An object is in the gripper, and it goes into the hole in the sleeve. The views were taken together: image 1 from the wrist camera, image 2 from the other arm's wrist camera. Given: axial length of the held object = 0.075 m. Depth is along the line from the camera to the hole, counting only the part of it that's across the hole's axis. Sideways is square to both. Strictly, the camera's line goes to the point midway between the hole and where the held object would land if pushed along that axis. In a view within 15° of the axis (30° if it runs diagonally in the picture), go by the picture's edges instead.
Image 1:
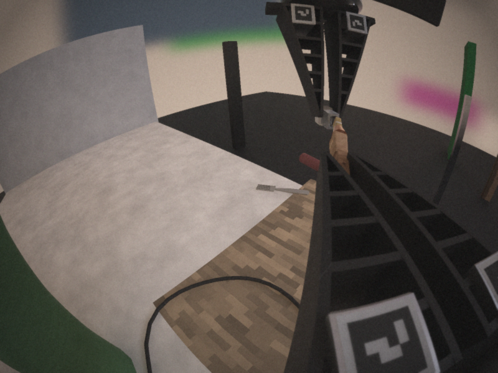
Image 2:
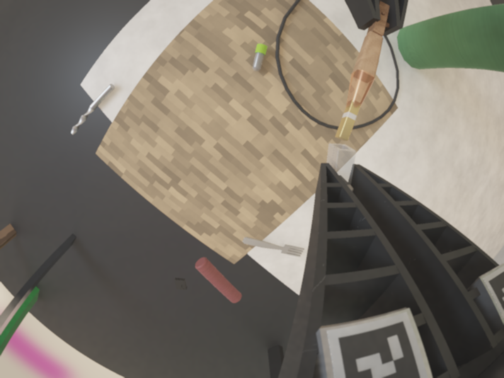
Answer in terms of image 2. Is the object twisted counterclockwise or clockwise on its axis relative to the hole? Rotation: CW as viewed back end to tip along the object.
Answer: clockwise

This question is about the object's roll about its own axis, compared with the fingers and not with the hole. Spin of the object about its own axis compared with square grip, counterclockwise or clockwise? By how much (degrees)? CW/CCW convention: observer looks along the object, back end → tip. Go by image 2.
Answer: 8 deg clockwise

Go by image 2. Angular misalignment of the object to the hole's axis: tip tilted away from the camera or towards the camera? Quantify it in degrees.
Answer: 16 deg towards

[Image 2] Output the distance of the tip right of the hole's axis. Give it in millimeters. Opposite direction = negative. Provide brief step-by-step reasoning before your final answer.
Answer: Tip at (341, 138), hole at (342, 146)
Gap along the axis ≈ 3.7 mm
Pushed straight in, it lands at (340, 147)
Its miss has a component of 1.8 px left
Scale that way ≈ 2.24 px/mm
Offset = 1.8 / 2.24 = 0.8 mm
So: -0.8
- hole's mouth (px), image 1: (333, 121)
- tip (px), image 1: (336, 122)
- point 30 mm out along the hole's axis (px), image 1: (350, 133)
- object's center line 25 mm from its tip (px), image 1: (337, 136)
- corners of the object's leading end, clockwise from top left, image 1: (335, 116), (341, 118), (338, 127), (332, 125)
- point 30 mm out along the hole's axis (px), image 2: (347, 78)
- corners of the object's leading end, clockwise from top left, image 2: (334, 136), (339, 136), (348, 141), (343, 140)
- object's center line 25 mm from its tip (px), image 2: (359, 88)
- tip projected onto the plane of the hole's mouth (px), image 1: (335, 120)

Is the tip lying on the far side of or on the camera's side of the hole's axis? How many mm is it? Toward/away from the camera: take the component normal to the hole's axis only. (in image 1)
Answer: 0.7 mm to the far side

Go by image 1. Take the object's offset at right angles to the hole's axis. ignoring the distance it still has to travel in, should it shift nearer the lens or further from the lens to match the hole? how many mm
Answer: nearer the lens, 0.7 mm

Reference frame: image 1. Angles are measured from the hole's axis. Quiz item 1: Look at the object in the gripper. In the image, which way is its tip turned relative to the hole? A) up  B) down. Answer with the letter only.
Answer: A
